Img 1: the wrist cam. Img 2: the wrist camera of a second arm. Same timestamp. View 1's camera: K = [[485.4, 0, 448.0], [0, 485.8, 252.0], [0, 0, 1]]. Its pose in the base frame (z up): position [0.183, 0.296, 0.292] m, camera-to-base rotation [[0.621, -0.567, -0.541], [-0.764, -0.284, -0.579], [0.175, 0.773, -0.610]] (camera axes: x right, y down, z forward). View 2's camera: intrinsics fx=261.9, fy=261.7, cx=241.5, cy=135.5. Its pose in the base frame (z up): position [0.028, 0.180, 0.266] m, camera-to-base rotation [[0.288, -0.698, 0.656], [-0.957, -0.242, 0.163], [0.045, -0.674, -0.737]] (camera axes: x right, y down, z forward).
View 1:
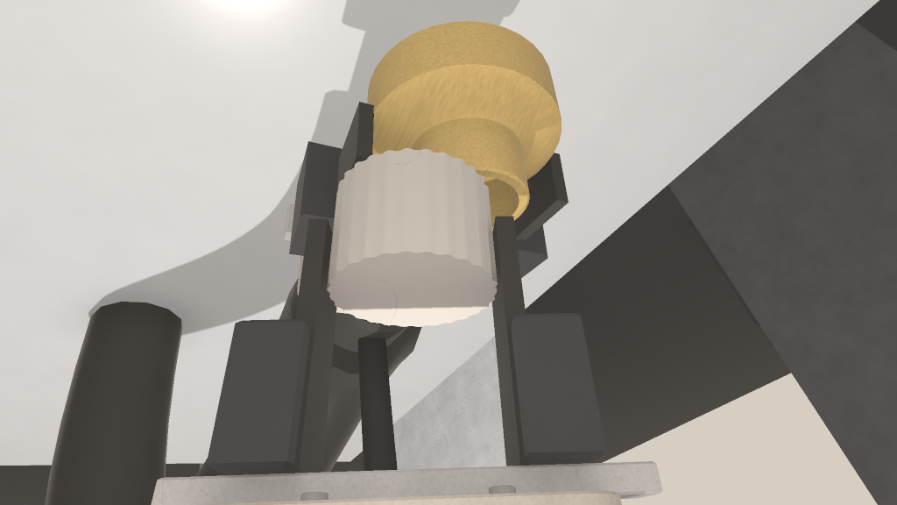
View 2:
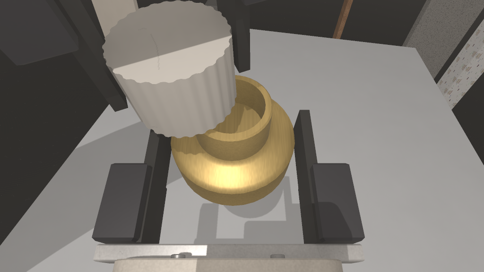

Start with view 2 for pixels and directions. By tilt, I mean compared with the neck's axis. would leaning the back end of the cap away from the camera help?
no
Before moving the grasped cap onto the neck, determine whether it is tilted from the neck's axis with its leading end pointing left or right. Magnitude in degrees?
2° right
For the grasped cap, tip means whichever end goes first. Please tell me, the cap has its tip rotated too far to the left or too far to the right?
Too far to the right.
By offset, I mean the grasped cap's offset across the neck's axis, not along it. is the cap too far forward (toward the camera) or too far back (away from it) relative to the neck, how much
too far back, 5.8 mm
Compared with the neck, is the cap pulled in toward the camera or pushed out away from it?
Pushed out
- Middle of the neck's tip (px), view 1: (470, 206)
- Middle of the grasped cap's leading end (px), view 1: (413, 200)
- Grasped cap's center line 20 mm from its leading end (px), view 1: (413, 259)
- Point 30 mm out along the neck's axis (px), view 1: (478, 294)
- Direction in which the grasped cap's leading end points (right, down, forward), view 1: [-0.03, -0.86, 0.51]
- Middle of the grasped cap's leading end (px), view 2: (186, 95)
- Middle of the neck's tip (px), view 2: (231, 104)
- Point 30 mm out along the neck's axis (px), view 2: (228, 51)
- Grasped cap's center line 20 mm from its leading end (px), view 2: (175, 60)
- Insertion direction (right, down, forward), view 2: [0.00, 0.52, 0.86]
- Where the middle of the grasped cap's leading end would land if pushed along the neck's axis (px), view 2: (188, 100)
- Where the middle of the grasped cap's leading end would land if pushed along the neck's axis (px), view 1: (413, 190)
